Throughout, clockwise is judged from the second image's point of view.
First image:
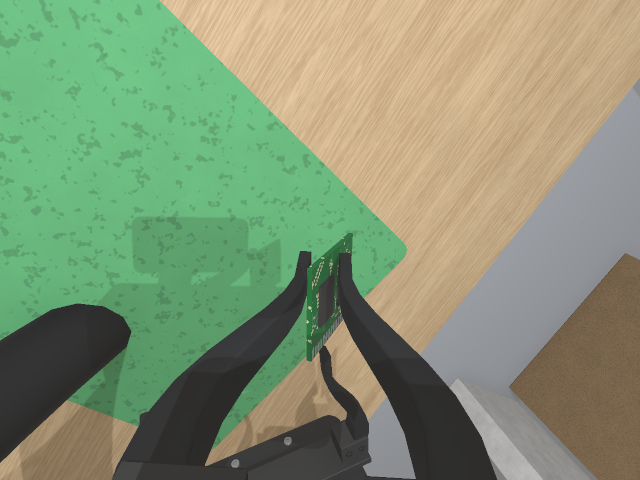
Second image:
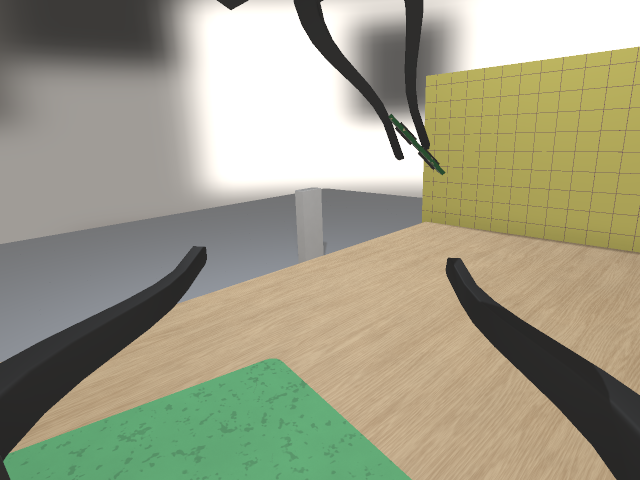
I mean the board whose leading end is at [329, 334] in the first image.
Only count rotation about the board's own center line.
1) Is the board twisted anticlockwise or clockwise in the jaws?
anticlockwise
